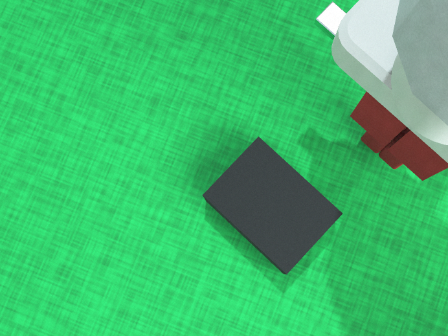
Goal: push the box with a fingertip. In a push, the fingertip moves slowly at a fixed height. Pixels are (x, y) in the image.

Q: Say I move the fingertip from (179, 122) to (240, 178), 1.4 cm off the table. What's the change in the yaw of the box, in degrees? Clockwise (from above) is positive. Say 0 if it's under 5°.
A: 0
